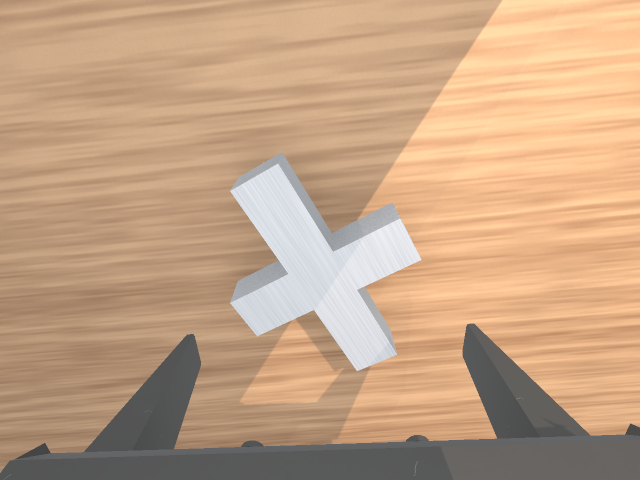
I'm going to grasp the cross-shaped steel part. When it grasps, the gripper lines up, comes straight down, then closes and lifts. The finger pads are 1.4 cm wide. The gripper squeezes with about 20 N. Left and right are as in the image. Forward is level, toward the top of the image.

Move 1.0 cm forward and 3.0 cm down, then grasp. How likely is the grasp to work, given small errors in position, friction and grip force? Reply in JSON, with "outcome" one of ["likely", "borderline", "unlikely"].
{"outcome": "borderline"}

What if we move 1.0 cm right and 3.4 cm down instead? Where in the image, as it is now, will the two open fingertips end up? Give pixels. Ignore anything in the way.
(243, 294) and (460, 286)

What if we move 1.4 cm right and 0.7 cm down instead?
(240, 334) and (494, 325)

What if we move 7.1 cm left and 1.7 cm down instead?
(29, 319) and (266, 309)

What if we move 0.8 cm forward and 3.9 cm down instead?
(220, 272) and (436, 263)
